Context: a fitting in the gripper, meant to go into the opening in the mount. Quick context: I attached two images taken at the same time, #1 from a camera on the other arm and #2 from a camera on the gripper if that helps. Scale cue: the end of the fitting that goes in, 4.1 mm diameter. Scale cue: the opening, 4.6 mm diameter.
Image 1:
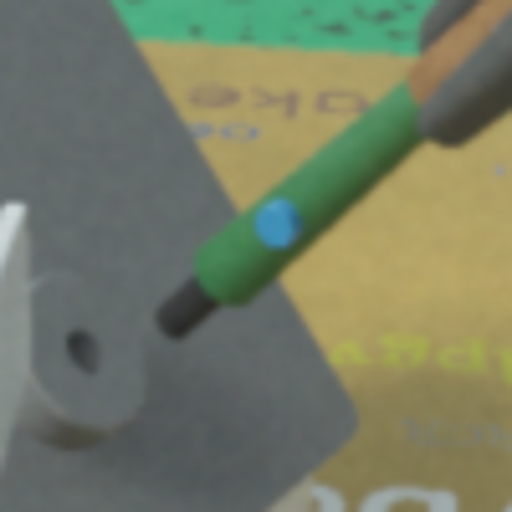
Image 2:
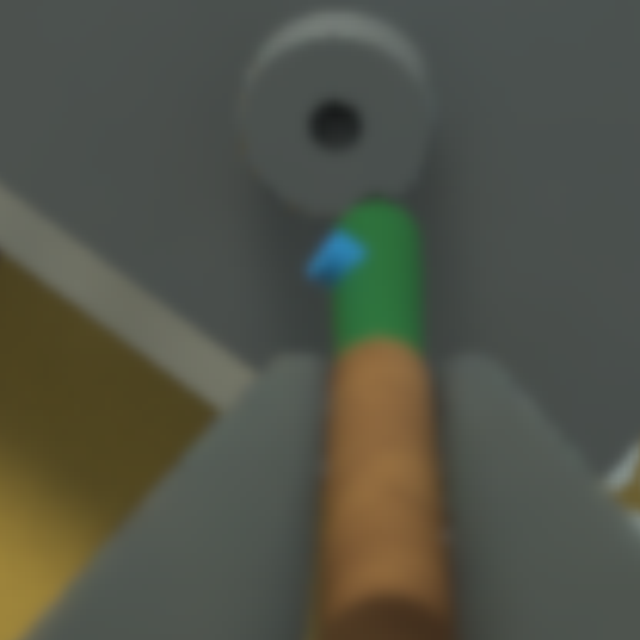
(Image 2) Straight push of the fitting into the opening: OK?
No. Swing the fitting's rear end 2.3° left and 8.8° farther from the camera, pivoting on its tip. Shift the fitting 4.6 mm left and 4.8 mm closer to the camera. Then guide it straight in.
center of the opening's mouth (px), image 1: [84, 350]
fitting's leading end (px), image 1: [171, 322]
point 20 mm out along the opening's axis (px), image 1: [226, 269]
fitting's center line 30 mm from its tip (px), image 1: [360, 158]
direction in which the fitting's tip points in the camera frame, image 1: [-0.60, 0.51, 0.61]
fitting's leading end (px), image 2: [375, 217]
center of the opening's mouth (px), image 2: [335, 126]
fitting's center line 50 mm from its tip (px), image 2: [381, 447]
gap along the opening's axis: 5.9 mm
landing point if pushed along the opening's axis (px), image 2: [379, 189]
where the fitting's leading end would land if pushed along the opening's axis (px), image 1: [130, 345]
